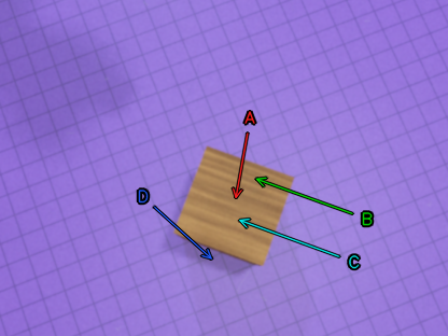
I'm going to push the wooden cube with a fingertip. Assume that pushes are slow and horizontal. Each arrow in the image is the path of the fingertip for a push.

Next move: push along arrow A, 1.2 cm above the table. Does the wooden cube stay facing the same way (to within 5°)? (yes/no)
yes
